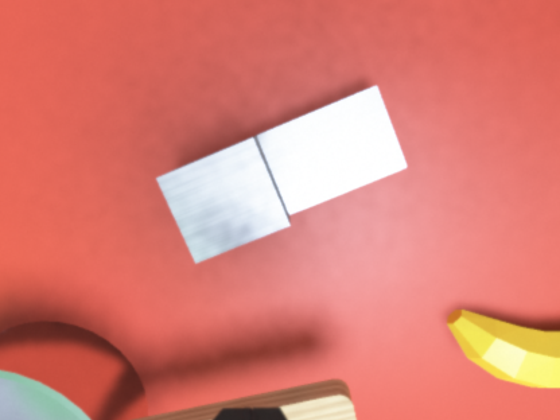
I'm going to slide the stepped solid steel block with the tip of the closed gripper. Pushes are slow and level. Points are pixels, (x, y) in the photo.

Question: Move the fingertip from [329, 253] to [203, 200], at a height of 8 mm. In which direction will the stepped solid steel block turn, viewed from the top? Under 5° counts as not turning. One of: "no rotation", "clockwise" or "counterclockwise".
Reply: clockwise
